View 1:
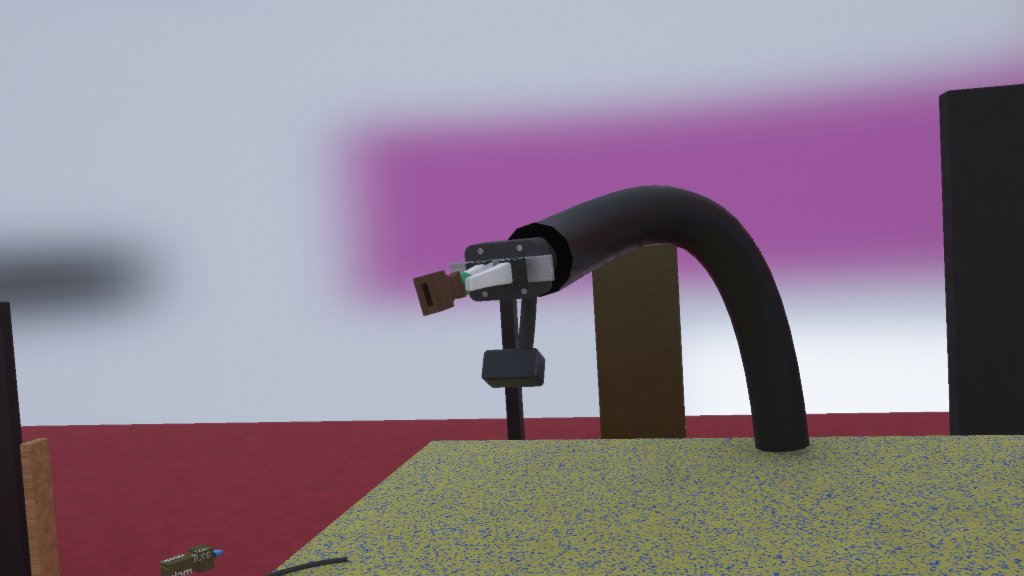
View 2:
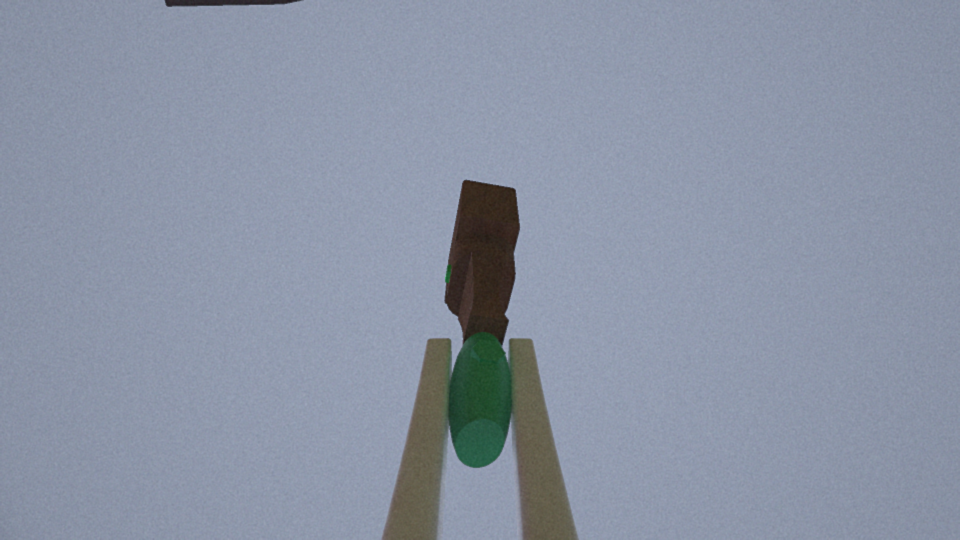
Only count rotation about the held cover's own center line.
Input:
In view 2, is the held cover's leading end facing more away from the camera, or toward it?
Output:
away

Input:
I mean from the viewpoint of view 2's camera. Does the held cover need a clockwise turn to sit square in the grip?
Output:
no

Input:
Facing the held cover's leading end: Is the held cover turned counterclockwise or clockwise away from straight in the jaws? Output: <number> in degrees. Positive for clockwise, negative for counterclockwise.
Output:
-11

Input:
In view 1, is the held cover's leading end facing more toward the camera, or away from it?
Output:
toward

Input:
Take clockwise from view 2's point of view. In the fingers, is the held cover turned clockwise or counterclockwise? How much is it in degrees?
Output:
clockwise, 11°
